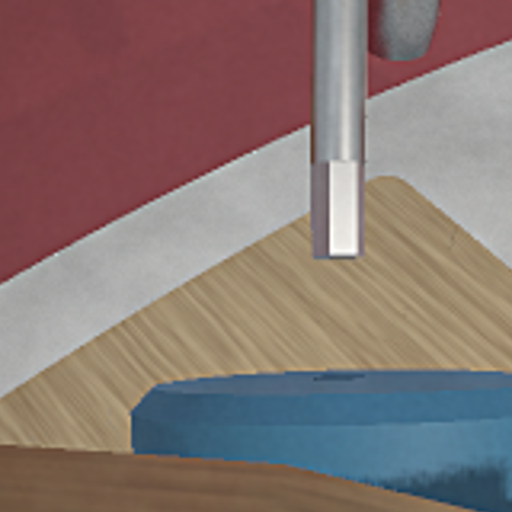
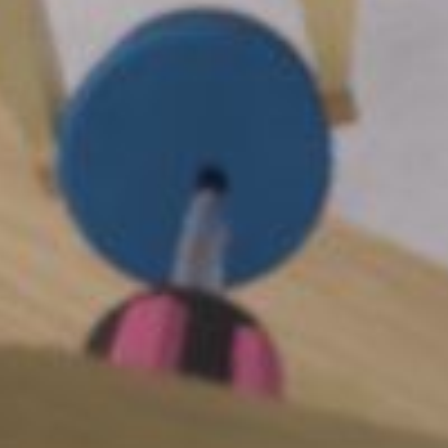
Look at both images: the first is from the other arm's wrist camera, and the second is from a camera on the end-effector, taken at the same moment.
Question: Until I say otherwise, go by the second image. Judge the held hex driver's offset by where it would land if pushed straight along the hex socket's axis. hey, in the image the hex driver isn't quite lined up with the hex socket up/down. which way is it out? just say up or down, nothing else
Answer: down
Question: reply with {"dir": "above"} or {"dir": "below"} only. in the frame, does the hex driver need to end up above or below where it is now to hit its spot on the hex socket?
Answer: {"dir": "above"}
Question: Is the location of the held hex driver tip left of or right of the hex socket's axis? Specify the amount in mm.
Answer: 0 mm
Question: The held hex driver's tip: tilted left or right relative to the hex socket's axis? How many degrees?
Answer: 0°
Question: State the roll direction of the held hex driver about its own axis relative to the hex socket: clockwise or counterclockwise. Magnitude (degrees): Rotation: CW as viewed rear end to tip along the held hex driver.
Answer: Unclear from this view: somewhere between 29° clockwise and 0°. A closer look or another angle would help.
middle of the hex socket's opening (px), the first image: (339,377)
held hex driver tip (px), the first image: (338,259)
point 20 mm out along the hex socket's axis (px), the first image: (337,184)
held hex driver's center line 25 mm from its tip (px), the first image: (338,29)
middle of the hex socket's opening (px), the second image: (210,182)
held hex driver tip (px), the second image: (210,207)
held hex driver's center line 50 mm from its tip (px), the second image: (193,306)
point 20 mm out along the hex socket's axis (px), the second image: (205,211)
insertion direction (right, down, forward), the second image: [0.00, -0.36, 0.93]
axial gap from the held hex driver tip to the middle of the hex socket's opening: 12 mm
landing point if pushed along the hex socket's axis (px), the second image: (213,190)
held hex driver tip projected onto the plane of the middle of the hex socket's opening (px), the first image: (339,376)
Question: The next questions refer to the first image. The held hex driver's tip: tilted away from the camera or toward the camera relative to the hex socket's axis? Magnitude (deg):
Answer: 0°
